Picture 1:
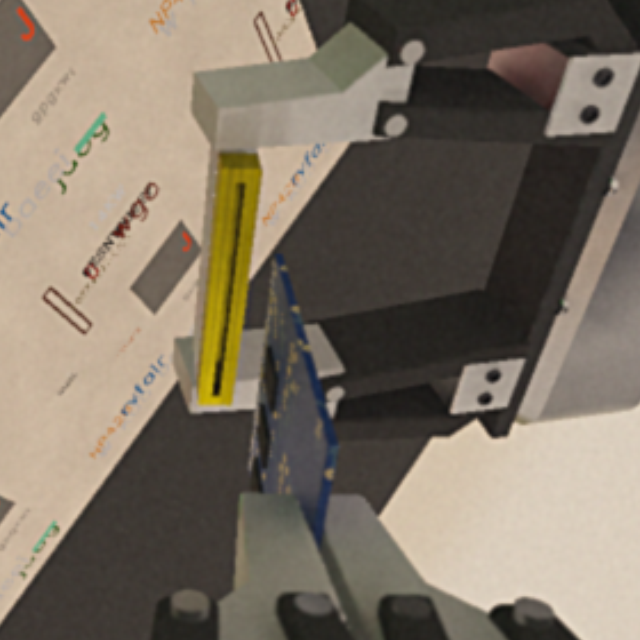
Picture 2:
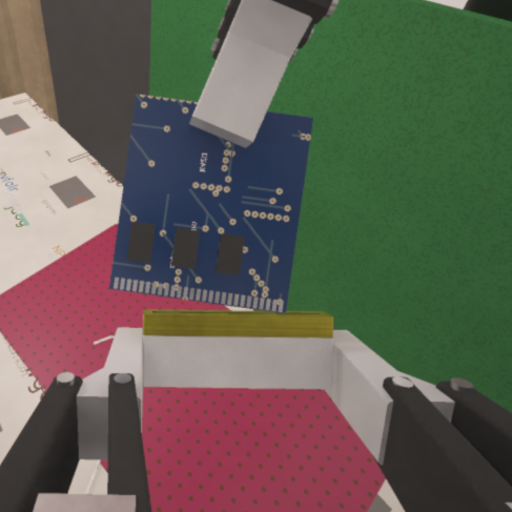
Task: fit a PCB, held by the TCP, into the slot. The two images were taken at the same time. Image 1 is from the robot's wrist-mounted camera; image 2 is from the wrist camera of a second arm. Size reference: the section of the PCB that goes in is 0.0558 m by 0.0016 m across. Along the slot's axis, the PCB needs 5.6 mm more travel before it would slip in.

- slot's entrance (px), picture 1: (227, 299)
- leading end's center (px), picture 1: (264, 368)
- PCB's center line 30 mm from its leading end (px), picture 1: (281, 456)
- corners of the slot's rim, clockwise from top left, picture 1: (235, 184), (245, 184), (220, 395), (211, 395)
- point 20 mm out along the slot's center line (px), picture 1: (235, 360)
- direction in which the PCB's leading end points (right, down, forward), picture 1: [0.02, -0.48, 0.88]
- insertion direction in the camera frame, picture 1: [0.00, -0.59, 0.81]
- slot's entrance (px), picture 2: (235, 312)
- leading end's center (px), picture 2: (196, 301)
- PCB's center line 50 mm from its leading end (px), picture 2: (218, 143)
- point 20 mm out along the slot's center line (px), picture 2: (236, 253)
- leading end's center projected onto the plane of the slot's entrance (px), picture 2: (196, 318)
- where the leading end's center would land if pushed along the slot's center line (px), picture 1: (261, 351)
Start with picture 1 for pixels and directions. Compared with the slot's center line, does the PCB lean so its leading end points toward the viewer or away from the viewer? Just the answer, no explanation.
away
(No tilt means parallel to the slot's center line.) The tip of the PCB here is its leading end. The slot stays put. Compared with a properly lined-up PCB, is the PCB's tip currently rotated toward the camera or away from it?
The tip is rotated 8° away from the camera.
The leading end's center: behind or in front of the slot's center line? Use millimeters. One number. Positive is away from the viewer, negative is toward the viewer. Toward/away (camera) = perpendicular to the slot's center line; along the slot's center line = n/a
15.9
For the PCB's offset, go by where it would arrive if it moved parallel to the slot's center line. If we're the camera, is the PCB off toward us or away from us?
away from us
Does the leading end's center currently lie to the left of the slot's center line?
no
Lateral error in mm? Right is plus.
5.5 mm
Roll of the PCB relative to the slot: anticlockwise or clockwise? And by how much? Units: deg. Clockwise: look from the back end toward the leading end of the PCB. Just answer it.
0 deg
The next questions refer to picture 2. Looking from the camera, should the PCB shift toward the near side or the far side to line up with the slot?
Far side
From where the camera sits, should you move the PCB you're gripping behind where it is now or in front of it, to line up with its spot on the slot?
Behind
